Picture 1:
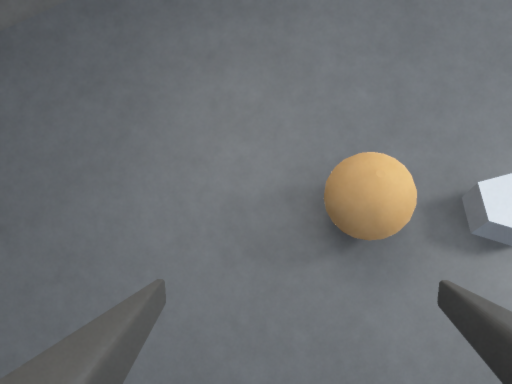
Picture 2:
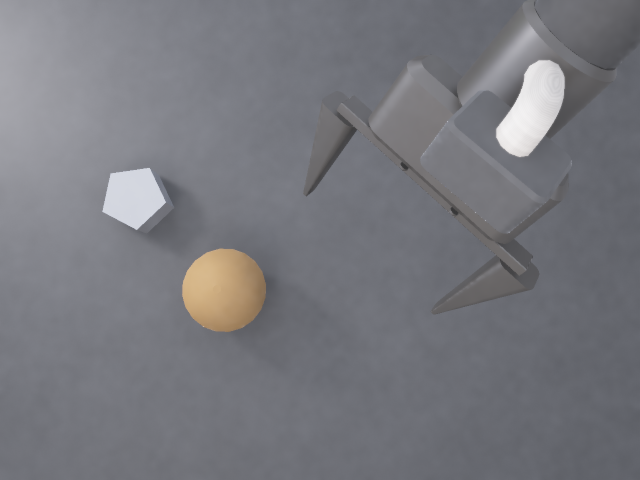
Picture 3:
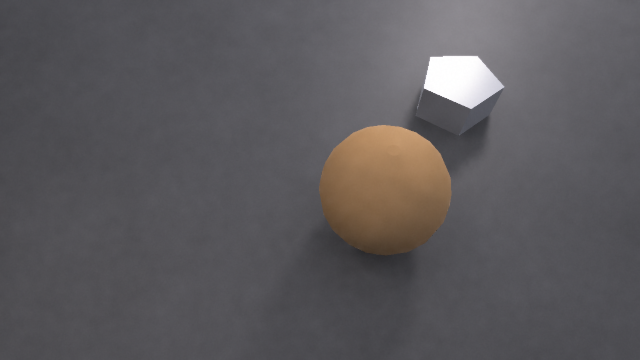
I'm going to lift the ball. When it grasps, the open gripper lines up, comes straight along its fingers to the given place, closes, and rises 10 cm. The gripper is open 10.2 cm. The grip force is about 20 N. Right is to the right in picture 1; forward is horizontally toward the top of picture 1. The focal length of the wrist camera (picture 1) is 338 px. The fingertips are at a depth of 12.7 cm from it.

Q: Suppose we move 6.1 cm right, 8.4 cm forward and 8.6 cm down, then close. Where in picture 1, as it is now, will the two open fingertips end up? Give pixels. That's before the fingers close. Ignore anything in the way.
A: (298, 194) and (444, 193)

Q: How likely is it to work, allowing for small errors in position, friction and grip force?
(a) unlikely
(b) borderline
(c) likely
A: c
